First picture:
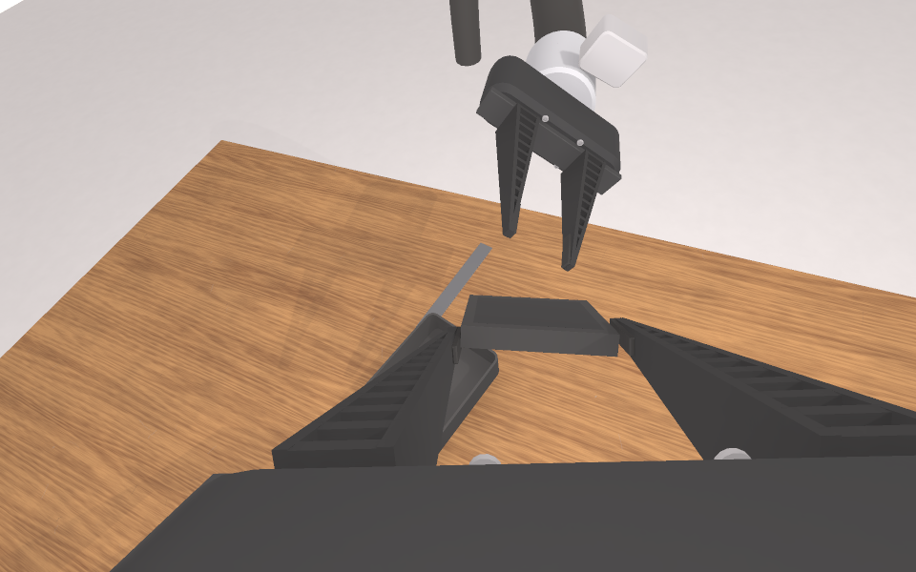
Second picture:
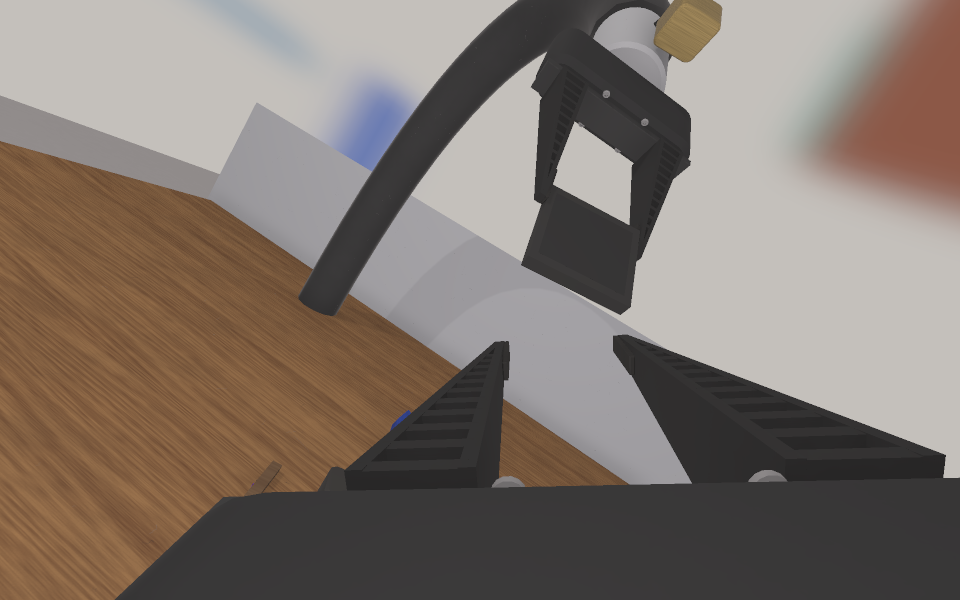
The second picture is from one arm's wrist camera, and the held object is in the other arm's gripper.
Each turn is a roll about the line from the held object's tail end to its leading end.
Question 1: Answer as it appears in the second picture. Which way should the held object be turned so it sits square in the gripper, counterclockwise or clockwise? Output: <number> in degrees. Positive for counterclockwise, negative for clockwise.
-6

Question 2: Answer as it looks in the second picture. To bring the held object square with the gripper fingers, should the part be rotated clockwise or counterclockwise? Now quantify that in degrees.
6° clockwise

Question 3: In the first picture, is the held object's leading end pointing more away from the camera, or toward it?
Away

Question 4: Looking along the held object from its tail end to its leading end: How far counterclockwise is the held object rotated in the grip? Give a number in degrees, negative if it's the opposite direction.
-6
